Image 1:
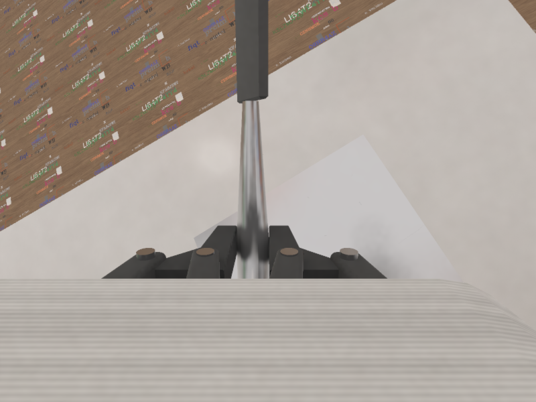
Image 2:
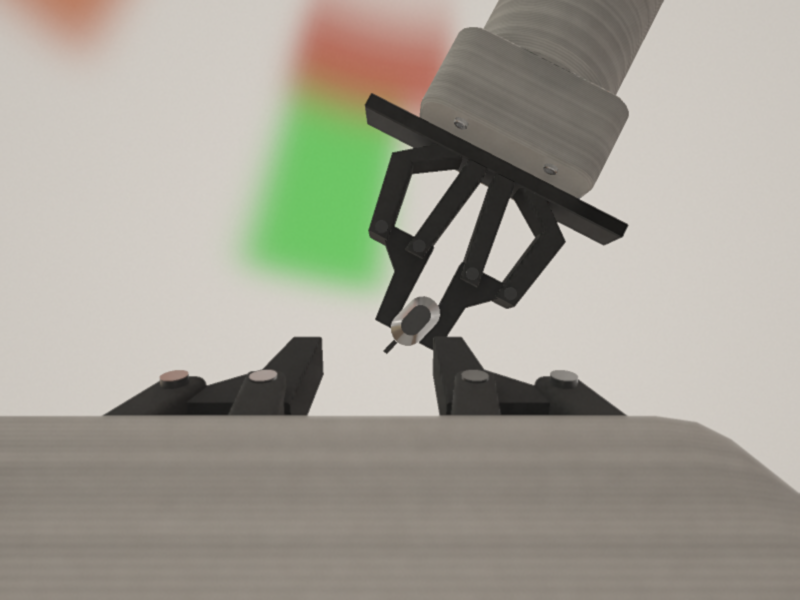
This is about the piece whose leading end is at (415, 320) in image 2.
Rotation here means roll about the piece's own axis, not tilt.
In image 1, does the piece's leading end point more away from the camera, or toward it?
away

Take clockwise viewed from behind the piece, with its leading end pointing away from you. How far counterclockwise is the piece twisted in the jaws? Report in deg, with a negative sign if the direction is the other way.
16

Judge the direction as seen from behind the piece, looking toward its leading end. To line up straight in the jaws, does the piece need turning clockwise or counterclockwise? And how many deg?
clockwise, 16°
